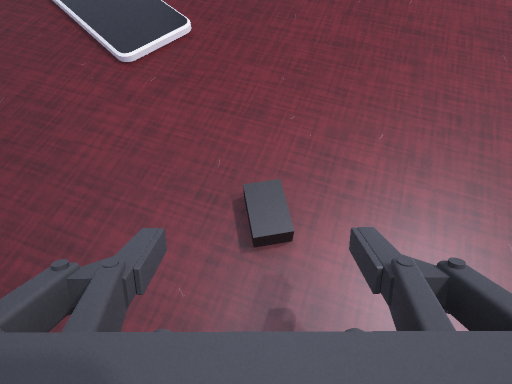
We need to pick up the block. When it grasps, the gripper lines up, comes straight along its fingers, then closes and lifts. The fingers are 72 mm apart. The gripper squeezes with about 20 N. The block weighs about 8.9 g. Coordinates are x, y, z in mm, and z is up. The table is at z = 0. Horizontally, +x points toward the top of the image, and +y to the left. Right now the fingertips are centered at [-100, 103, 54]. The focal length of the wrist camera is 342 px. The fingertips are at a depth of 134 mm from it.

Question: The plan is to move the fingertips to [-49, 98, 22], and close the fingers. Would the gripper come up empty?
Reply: Yes.
